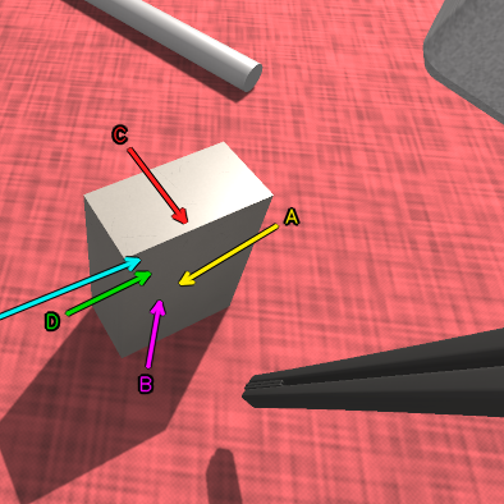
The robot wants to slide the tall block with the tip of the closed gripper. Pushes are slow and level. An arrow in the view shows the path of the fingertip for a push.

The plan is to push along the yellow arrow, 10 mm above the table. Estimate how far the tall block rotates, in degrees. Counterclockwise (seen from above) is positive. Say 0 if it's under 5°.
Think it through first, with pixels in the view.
The push goes from [276, 226] to [181, 283].
In the view, it goes mostly left.
The center of mass is at [168, 259]. Projected to the push's height, it's at [162, 294].
The push's line passes through the center of mass.
Pushing left, through the center of mass, slides it with almost no turn.
Answer: 0
